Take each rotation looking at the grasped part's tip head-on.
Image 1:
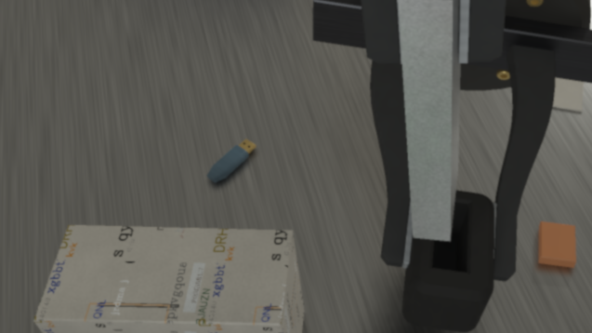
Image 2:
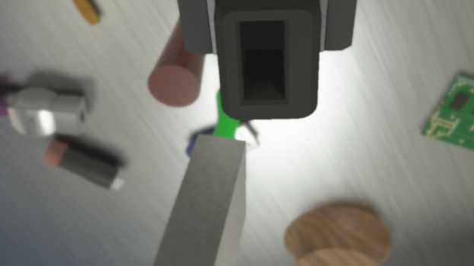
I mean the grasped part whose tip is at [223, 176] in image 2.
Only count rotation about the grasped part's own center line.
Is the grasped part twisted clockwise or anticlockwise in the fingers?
anticlockwise
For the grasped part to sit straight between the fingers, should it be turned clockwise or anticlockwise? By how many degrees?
7° clockwise
